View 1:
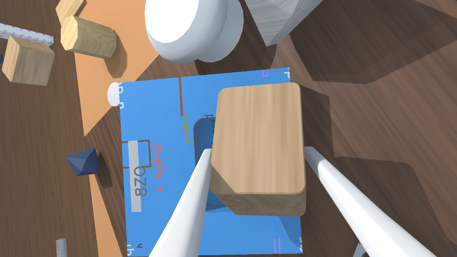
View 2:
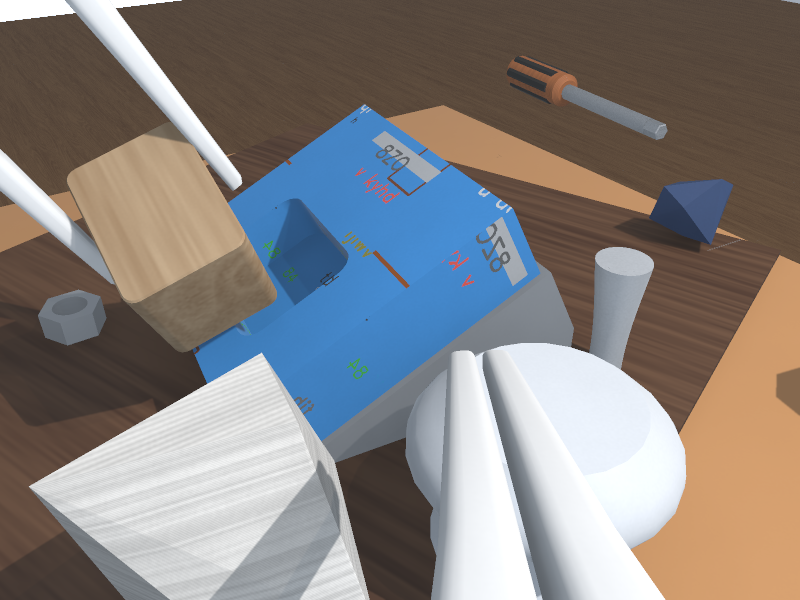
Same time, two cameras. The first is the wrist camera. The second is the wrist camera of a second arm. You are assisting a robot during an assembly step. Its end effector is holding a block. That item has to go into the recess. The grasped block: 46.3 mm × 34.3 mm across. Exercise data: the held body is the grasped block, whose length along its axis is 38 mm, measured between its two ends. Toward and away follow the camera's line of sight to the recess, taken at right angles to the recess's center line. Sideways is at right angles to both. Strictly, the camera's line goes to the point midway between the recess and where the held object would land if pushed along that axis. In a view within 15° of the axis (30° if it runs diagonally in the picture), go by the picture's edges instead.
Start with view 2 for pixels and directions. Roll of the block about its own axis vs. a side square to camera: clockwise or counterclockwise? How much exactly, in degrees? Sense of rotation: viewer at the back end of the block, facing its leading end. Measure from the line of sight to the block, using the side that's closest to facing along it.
6° clockwise
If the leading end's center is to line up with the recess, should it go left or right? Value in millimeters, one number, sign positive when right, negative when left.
+19.0
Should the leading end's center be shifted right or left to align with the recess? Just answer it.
right
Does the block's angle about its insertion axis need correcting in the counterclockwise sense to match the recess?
Yes.
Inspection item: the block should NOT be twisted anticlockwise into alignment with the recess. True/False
False
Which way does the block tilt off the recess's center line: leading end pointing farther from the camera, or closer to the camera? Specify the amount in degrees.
28° farther
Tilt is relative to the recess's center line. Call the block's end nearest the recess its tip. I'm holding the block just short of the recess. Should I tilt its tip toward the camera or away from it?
Toward the camera.
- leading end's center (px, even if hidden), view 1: [267, 167]
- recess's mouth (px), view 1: [231, 163]
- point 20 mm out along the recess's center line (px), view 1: [227, 167]
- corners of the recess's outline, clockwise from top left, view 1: [192, 118], [265, 113], [271, 210], [198, 212]
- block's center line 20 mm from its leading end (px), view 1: [262, 151]
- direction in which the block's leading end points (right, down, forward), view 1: [0.23, 0.47, 0.85]
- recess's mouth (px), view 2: [272, 261]
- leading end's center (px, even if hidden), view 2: [198, 269]
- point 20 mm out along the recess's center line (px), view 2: [237, 217]
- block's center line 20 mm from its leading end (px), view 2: [176, 238]
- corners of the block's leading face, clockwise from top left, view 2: [121, 240], [215, 190], [279, 298], [179, 355]
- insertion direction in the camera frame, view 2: [0.41, 0.63, 0.66]
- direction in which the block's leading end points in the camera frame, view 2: [0.07, 0.40, 0.92]
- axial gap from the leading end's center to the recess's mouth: 12.3 mm
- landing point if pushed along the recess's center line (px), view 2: [221, 294]
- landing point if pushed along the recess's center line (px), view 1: [266, 165]
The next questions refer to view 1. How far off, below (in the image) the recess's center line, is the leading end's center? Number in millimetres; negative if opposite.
+0.7
